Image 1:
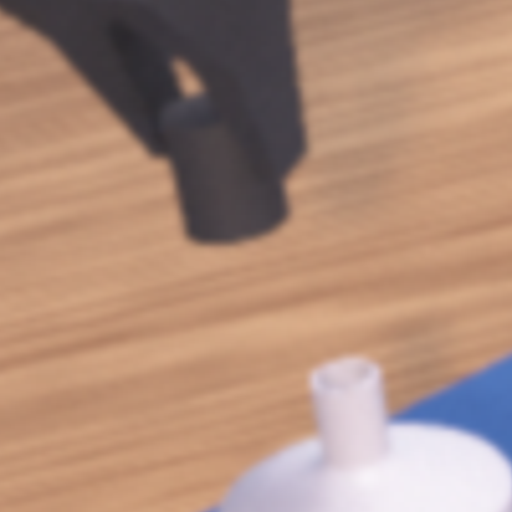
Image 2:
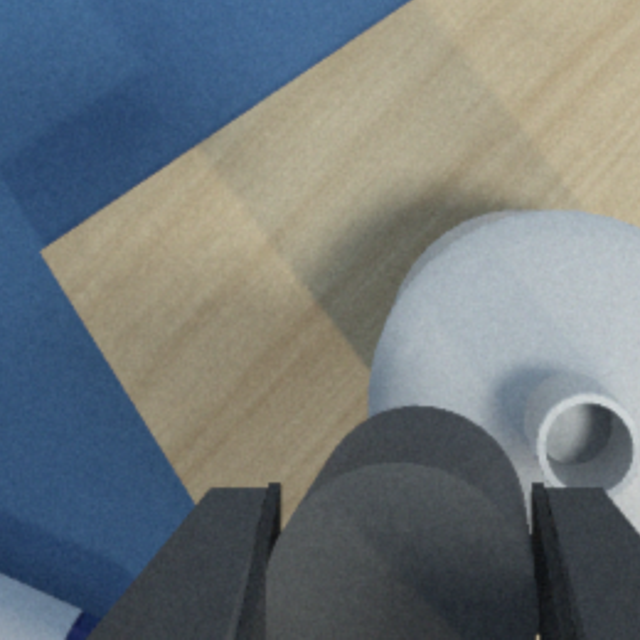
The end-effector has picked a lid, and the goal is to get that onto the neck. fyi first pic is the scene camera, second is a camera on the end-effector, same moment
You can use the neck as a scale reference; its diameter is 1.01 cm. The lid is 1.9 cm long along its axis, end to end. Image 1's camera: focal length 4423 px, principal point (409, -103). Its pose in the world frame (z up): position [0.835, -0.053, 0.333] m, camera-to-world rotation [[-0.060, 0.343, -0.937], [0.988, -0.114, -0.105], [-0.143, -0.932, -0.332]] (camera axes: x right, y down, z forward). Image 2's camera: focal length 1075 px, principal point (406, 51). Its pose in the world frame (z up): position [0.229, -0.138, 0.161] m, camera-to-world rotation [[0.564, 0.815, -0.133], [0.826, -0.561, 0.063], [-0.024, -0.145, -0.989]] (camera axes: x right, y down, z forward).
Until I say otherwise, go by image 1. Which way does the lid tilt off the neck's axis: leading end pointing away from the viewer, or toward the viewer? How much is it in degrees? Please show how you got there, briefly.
If it were straight, the lid would be seen about 67° from end-on
It's seen about 69° from end-on
Its rear end leans 69 - 67 = 2° away from the viewer, so its leading end points toward the viewer
Answer: 2° toward
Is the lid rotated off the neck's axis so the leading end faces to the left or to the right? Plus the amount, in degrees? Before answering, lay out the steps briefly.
Leading end at (238, 224)
10 mm back along its center line: (224, 162)
If it were straight, that would be at (227, 162)
The difference has a component of 2.5 px to the left
At about 6.89 px/mm, that's 2.5 / 6.89 = 0.4 mm
Its rear end leans asin(0.4 / 10) = 2° that way, so its leading end points to the right
Answer: 2° right
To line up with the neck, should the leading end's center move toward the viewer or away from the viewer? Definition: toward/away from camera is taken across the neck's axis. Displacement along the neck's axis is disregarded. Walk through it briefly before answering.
Image 1: leading end at (238, 224), neck at (344, 375)
Image 2: leading end at (419, 515), neck at (589, 448)
Let g be the gap along the axis, d the offset away from image 1's camera, and s the offset to the right in image 1
s ≈ -11.6 mm
In image 1 it looks 24.2 mm out along the axis: 0.9 g + 0.43 d = 24.2
In image 2 it looks -2.9 mm out along the axis: 0.25 g - 0.96 d - 0.17 s = -2.9
Solving: g = 21.8 mm, d = 10.7 mm
Answer: Toward
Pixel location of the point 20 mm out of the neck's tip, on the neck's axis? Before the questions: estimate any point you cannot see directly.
(323, 251)
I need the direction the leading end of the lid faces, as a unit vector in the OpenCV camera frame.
[0.18, 0.94, 0.30]
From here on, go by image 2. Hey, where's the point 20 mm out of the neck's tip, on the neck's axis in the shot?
(627, 506)
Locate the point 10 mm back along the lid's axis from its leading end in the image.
(409, 558)
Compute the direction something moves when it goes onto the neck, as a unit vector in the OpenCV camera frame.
[0.02, 0.15, 0.99]
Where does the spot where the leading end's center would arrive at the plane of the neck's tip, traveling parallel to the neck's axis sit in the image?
(422, 450)
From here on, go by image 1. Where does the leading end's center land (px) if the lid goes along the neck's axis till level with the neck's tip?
(261, 358)
